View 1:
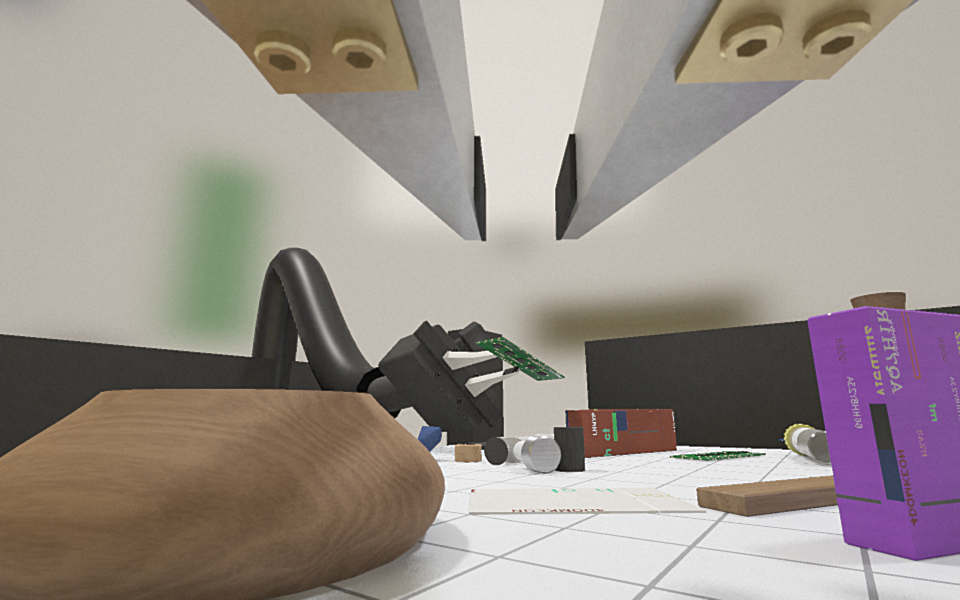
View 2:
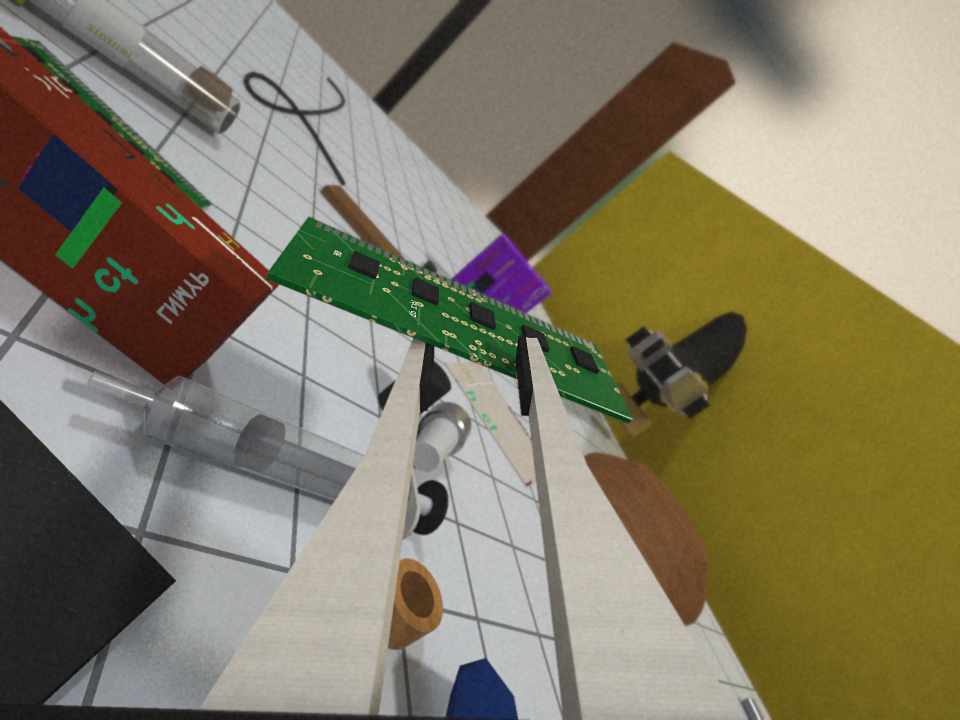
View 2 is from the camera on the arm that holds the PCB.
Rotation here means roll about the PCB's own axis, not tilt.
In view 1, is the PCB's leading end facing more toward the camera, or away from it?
Toward

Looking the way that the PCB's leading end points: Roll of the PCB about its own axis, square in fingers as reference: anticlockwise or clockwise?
Clockwise
